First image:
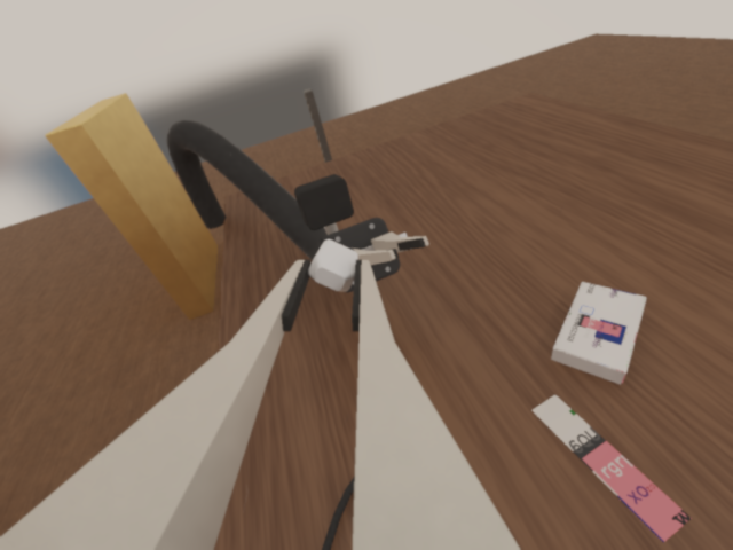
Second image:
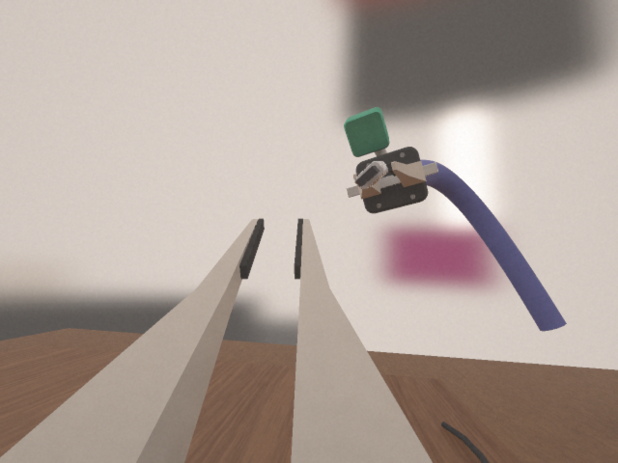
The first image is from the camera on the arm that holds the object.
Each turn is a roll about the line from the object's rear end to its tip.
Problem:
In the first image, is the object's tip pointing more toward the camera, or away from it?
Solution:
Away
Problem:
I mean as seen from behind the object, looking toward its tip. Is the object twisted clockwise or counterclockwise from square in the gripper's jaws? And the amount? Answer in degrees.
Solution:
Clockwise, 26°
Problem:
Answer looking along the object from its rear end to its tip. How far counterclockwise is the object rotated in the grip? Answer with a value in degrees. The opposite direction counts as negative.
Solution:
-26
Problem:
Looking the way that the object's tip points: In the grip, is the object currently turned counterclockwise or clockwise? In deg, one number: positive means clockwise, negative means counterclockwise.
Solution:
+26
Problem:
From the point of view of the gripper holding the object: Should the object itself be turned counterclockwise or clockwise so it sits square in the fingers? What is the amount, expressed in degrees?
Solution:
Counterclockwise, 26°
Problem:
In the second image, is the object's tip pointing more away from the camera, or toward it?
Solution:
Toward
